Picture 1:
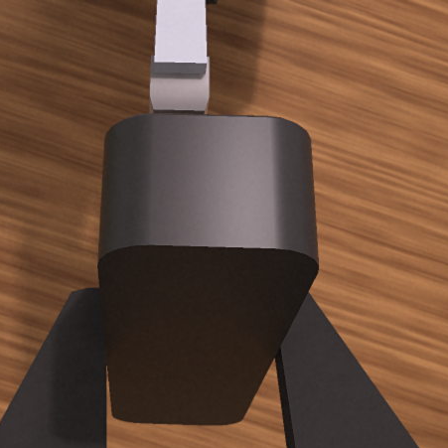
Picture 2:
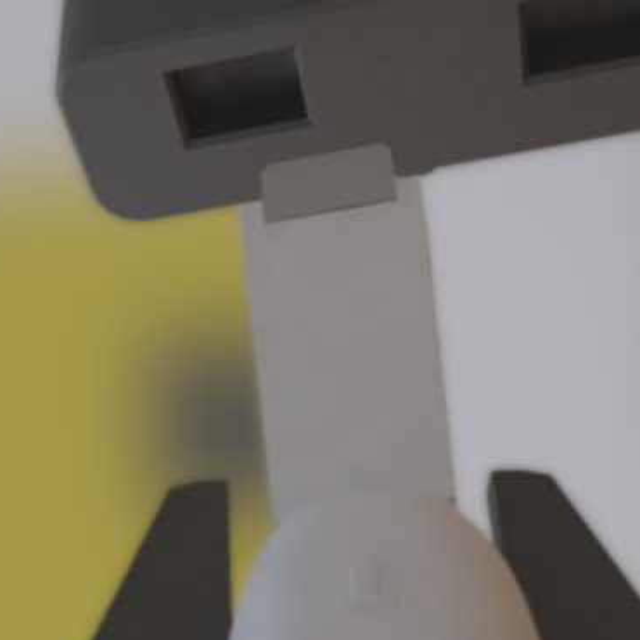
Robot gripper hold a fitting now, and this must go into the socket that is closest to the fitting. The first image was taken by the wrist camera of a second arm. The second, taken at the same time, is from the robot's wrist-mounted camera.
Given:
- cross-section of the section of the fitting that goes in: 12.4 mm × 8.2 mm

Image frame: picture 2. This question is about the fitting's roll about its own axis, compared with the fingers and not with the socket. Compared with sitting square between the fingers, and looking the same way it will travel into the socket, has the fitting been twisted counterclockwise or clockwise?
counterclockwise
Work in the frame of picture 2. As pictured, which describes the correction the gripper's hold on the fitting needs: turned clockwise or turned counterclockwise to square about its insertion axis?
It needs to be turned clockwise.
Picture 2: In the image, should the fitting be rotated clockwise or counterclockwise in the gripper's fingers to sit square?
clockwise
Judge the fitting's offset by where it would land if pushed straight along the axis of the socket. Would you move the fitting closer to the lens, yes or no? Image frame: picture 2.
No
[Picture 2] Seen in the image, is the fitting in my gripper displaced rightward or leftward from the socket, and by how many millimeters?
Rightward, 8.4 mm
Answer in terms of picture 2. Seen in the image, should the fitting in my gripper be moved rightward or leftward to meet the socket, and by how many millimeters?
Leftward, 8.4 mm
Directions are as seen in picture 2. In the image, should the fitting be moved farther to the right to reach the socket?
No
